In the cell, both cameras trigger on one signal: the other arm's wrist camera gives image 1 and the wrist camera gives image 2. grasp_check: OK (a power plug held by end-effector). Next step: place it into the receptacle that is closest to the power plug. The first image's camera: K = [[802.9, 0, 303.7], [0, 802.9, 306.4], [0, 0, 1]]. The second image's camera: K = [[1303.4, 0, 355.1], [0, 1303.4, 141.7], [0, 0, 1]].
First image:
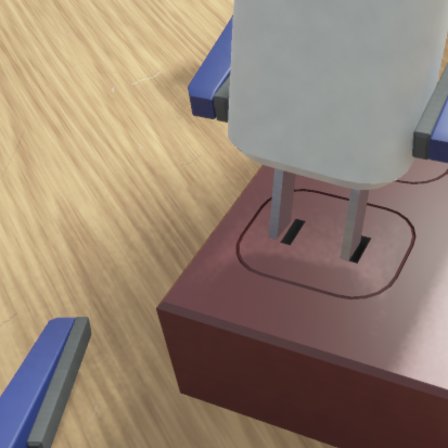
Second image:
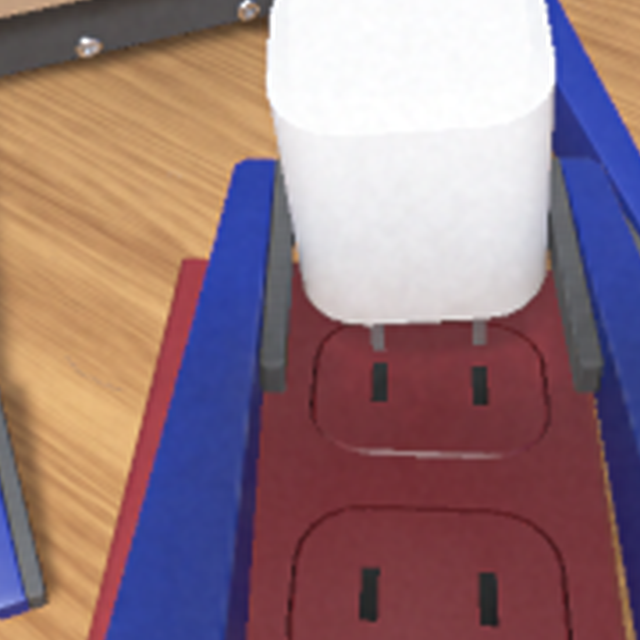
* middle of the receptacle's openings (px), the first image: (325, 240)
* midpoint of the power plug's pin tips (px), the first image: (314, 241)
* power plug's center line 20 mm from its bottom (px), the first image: (328, 132)
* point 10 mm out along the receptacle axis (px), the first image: (323, 196)
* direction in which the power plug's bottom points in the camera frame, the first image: [-0.10, 0.79, 0.61]
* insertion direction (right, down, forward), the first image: [0.05, 0.67, 0.74]
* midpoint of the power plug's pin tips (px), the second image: (428, 328)
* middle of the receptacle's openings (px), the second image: (429, 384)
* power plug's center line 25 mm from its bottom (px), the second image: (419, 203)
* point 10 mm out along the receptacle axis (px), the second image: (432, 325)
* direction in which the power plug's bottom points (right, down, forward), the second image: [0.08, 0.67, 0.73]
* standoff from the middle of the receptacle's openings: 4.6 mm
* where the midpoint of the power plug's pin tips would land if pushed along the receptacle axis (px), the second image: (427, 354)
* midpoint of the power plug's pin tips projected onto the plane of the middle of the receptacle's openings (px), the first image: (315, 260)

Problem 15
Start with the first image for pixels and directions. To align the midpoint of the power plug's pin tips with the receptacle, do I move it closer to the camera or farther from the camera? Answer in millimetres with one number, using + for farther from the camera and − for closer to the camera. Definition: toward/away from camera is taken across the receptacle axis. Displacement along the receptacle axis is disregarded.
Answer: 5.0

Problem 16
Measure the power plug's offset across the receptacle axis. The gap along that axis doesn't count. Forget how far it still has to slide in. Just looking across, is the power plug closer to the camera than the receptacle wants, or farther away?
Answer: closer

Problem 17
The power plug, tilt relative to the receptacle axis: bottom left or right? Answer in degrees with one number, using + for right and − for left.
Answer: -9

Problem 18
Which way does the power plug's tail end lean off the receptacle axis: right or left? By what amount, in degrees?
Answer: 9° right

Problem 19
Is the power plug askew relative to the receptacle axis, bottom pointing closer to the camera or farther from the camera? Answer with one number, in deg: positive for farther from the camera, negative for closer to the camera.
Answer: -10

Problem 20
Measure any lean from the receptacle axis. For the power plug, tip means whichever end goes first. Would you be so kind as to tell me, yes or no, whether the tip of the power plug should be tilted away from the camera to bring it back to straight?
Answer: Yes

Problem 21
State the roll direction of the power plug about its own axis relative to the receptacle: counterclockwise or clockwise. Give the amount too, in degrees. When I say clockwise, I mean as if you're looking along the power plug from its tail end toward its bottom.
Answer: 3° counterclockwise
